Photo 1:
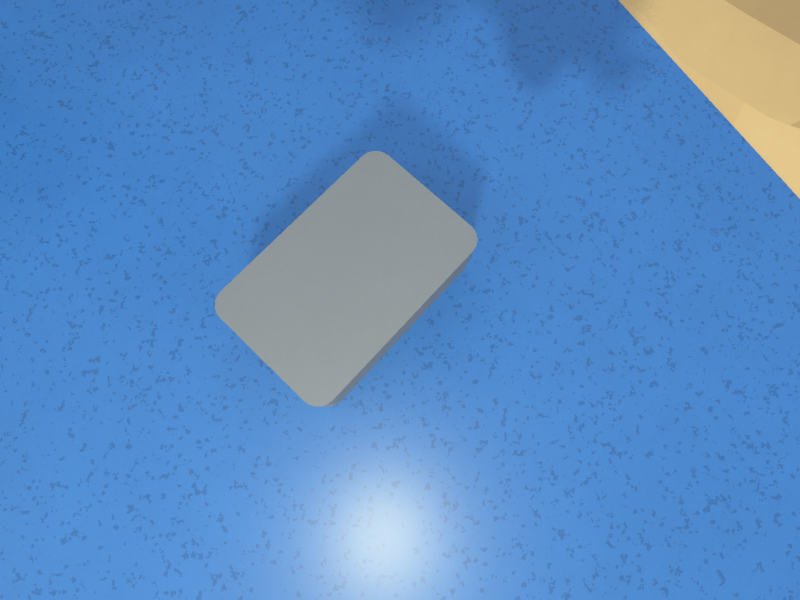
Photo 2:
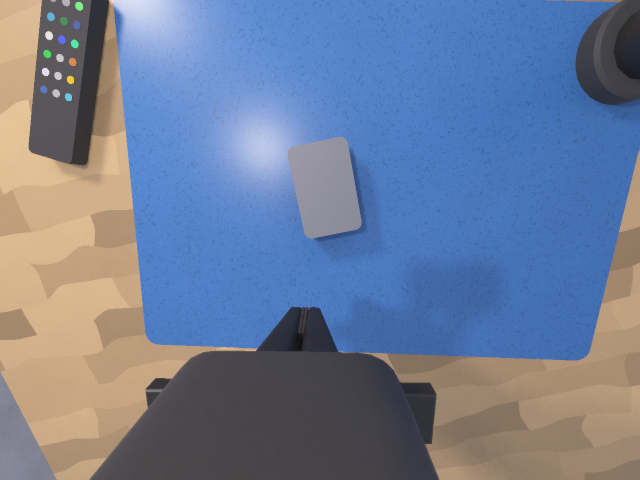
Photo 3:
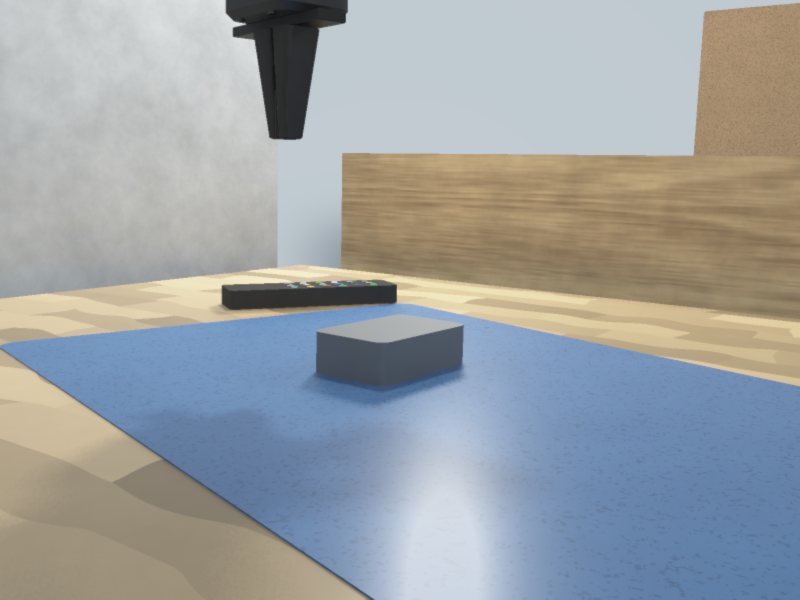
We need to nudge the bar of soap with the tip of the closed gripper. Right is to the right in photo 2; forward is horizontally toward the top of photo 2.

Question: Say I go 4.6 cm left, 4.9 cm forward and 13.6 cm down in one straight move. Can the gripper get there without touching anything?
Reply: Yes.
